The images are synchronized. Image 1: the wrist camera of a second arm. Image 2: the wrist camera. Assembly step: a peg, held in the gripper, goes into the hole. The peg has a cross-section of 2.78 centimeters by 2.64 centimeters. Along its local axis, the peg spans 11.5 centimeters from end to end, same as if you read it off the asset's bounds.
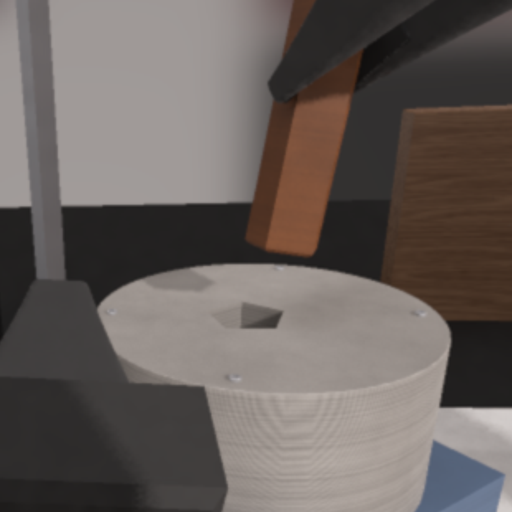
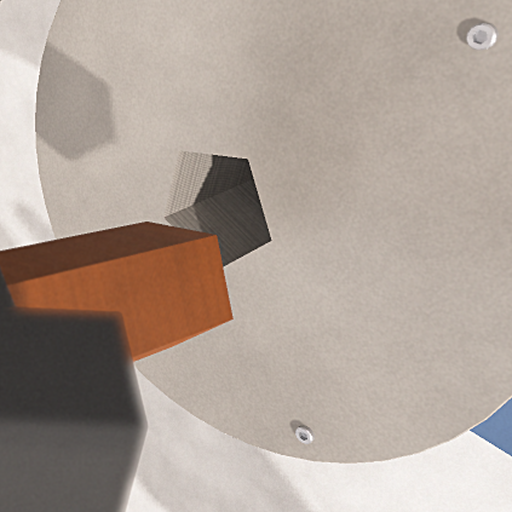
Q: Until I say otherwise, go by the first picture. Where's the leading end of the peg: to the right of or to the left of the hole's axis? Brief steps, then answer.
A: Tip at [282, 249], hole at [246, 315]
Gap along the axis ≈ 32.7 mm
Pushed straight in, it lands at [276, 327]
Its miss has a component of 30.6 px right
Scale that way ≈ 2.49 px/mm
Offset = 30.6 / 2.49 = 12.3 mm
=> Right
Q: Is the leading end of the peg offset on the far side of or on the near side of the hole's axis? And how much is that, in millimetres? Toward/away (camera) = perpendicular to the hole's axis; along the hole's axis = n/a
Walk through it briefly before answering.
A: The first picture: tip at [282, 249], hole at [246, 315]
The second picture: tip at [179, 281], hole at [213, 208]
Let g be the gap along the axis, d the offset away from the first picture's camera, and s the offset to the right in the first picture
s ≈ 12.3 mm
In the first picture it looks 26.3 mm out along the axis: 0.93 g + 0.37 d - 0.01 s = 26.3
In the second picture it looks 11.3 mm across the axis (down is positive): -1.0 d + 0.04 s = 11.3
Solving: g = 32.7 mm, d = -10.8 mm
=> 10.8 mm to the near side
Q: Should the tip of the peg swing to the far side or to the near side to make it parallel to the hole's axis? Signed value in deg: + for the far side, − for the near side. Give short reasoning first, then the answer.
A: If it were straight, the peg would be seen about 74° from end-on
It's seen about 82° from end-on
Its tail end leans 82 - 74 = 8° to the far side, so its tip points to the near side
=> 8
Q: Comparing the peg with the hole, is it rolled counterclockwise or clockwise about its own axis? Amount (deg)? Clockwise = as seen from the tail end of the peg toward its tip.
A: 0°
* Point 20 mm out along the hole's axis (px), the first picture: [248, 270]
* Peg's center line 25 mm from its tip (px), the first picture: [296, 183]
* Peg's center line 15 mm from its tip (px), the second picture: [135, 294]
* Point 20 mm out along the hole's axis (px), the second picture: [160, 231]
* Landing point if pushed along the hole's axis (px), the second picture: [270, 235]
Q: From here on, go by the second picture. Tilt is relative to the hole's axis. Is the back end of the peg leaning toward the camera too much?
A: Yes
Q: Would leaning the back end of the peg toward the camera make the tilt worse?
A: Yes
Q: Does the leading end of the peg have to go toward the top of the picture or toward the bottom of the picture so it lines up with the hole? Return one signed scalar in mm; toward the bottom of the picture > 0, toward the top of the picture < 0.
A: -11.8
